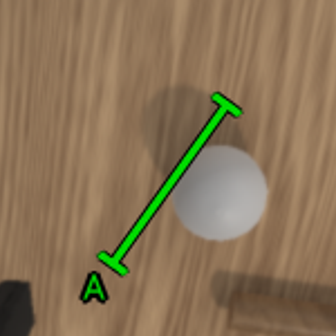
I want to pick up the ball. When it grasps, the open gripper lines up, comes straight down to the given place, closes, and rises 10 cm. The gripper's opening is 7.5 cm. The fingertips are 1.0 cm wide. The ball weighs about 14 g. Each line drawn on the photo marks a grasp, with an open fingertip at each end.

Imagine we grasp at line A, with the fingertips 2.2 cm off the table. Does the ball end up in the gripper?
No.
